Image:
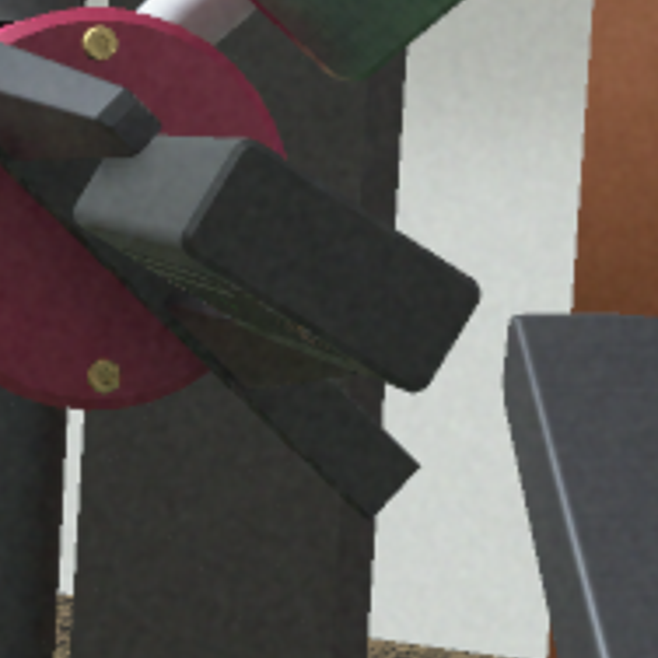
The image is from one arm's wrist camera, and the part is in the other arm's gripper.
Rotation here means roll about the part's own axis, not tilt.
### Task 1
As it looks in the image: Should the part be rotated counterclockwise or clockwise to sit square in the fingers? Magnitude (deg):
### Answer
Clockwise, 12 degrees

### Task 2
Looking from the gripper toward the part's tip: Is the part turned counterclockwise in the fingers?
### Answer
No

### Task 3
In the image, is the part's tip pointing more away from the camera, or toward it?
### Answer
Toward

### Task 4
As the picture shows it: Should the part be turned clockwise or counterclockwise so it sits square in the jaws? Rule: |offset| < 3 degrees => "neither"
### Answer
Clockwise
